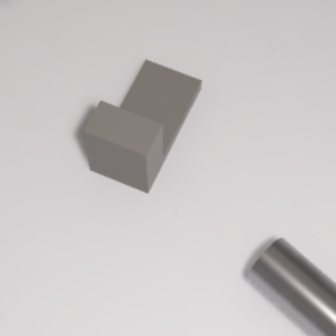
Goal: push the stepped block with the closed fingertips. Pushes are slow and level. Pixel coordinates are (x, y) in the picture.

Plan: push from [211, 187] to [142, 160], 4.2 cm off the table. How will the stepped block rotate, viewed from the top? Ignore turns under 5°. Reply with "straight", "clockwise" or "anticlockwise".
clockwise
